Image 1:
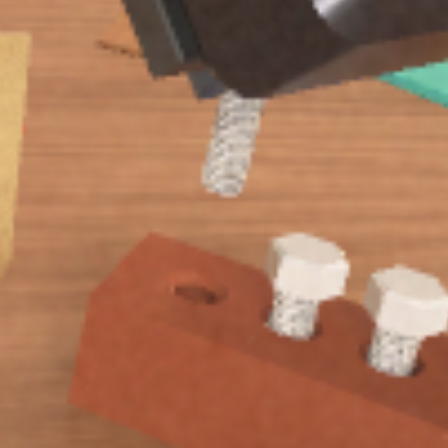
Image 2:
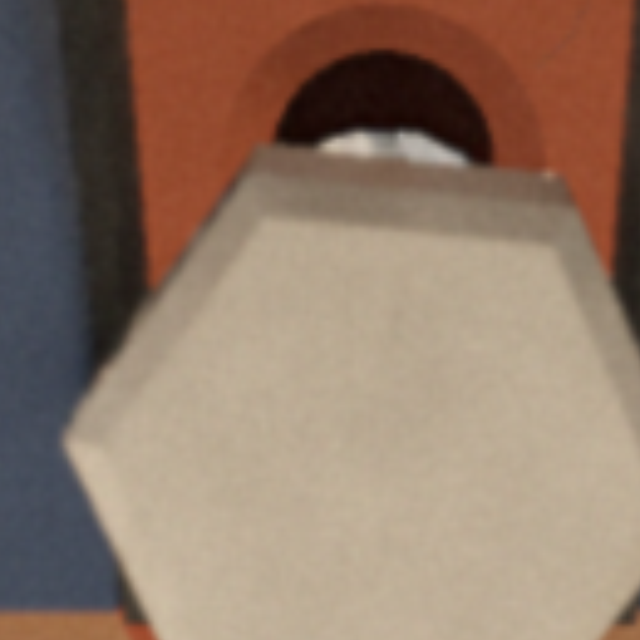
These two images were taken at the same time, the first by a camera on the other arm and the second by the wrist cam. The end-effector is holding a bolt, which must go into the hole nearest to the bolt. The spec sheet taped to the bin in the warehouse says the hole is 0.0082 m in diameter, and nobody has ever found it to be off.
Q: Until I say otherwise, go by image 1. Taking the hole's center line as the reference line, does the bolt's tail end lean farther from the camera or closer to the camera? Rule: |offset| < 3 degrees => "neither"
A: neither
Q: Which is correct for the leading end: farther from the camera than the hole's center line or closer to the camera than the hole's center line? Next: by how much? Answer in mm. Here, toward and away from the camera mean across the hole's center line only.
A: 0.0 mm
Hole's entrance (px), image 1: [197, 287]
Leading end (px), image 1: [221, 185]
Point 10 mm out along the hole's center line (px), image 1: [208, 239]
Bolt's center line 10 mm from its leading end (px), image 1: [233, 135]
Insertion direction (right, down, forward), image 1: [-0.15, 0.92, 0.36]
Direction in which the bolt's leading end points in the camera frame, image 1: [-0.16, 0.92, 0.37]
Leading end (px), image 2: [380, 258]
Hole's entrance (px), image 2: [382, 172]
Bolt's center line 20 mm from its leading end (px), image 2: [382, 369]
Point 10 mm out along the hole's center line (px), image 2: [382, 210]
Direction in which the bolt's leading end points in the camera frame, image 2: [0.00, -0.33, 0.94]
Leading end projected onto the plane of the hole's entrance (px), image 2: [380, 171]
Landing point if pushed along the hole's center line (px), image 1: [197, 287]
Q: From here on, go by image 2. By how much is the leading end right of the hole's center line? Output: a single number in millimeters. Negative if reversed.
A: -0.1
